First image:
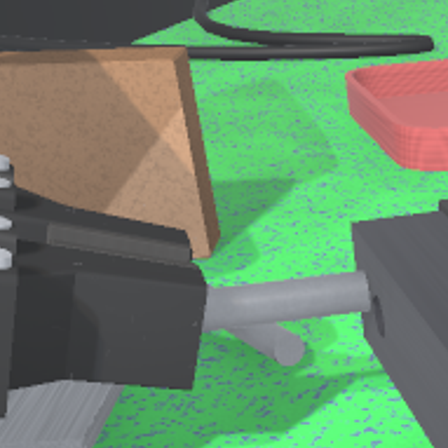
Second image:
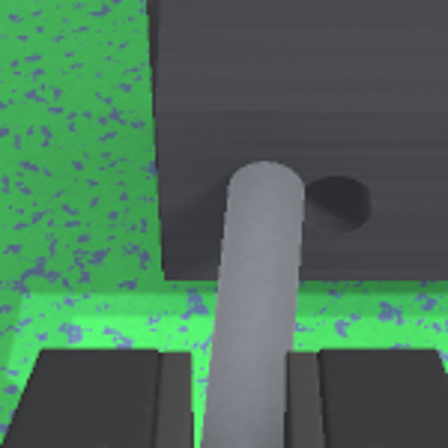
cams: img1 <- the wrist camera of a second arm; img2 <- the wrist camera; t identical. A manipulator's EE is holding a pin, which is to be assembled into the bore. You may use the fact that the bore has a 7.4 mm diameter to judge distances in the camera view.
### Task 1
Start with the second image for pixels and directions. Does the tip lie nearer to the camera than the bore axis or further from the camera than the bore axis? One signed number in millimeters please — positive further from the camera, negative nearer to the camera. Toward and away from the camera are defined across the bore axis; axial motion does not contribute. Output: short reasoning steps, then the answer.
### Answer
The second image: tip at (266, 190), bore at (334, 206)
The first image: tip at (366, 290), bore at (379, 316)
Let g be the gap along the axis, d the offset away from the second image's camera, and s the offset to the right in the second image
s ≈ -6.2 mm
In the second image it looks -1.8 mm out along the axis: 0.7 g + 0.72 d + 0.02 s = -1.8
In the first image it looks 1.3 mm out along the axis: 0.98 g + 0.06 d - 0.17 s = 1.3
Solving: g = 0.4 mm, d = -2.7 mm
Final answer: -2.7
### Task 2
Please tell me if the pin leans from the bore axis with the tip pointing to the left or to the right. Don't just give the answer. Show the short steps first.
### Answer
Tip at (266, 190)
20 mm back along its center line: (251, 356)
If it were straight, that would be at (269, 356)
The difference has a component of 17.4 px to the left
At about 11.94 px/mm, that's 17.4 / 11.94 = 1.5 mm
Its tail end leans asin(1.5 / 20) = 4° that way, so its tip points to the right
Final answer: right
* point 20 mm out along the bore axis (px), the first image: (260, 334)
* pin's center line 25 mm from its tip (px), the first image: (218, 308)
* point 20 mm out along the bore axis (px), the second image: (343, 371)
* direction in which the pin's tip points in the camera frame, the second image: [0.07, -0.80, 0.60]
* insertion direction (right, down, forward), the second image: [0.00, -0.80, 0.60]
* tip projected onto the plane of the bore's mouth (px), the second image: (266, 187)
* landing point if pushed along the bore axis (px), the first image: (368, 290)
